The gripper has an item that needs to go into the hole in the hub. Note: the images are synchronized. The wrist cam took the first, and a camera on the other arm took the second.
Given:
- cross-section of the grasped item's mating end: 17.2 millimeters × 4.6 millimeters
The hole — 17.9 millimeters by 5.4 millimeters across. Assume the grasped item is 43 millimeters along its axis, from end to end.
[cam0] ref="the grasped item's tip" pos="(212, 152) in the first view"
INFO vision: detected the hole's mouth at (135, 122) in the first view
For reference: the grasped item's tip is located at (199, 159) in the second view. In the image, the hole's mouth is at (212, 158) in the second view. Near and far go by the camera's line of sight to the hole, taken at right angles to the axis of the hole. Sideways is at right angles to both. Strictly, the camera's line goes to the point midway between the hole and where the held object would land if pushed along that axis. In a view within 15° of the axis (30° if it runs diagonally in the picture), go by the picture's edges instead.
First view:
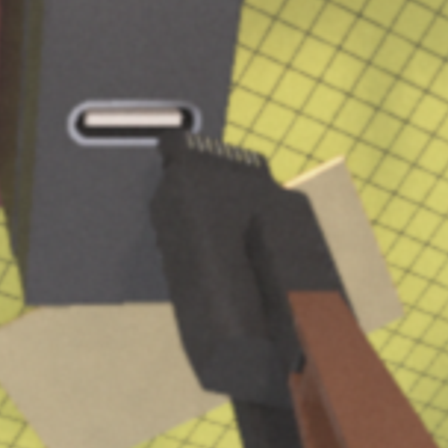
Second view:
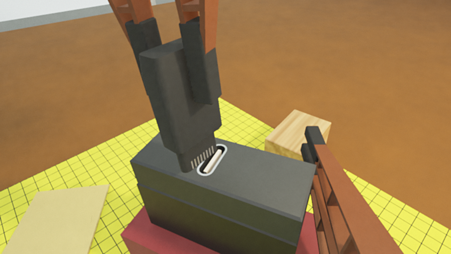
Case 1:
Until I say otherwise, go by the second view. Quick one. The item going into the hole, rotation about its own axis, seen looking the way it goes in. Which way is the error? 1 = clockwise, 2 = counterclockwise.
1

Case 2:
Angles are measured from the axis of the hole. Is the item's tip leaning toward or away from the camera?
It's leaning toward the camera.

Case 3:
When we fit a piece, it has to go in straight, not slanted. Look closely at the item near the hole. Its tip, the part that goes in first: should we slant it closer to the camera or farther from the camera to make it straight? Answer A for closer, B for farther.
B

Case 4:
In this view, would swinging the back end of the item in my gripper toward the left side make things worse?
Yes

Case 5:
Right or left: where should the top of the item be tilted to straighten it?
right

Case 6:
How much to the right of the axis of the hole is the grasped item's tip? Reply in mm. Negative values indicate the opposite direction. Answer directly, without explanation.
-5.2

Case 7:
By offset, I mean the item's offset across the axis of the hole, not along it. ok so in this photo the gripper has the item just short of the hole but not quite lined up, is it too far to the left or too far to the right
too far to the left

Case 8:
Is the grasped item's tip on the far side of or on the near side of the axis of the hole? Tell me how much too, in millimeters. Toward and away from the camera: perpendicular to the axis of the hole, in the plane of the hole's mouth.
Near side, 7.9 mm

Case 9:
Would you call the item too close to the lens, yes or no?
Yes

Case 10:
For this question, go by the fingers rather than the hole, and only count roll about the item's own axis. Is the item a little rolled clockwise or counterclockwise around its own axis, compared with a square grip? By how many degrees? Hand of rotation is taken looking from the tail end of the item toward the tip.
Clockwise, 17°

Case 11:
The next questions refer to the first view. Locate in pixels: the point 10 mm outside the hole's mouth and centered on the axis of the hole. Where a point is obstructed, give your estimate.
(149, 158)

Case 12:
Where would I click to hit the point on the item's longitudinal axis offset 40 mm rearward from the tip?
(279, 357)

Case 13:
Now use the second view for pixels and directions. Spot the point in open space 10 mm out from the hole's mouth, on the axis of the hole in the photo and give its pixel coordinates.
(210, 141)

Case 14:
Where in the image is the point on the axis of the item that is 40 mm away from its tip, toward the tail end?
(176, 56)

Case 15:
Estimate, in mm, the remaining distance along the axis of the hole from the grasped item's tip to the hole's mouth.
8.5 mm

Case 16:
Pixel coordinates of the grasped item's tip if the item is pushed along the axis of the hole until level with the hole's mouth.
(201, 174)

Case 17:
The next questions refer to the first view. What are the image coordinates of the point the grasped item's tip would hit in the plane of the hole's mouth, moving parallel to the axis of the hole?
(198, 122)
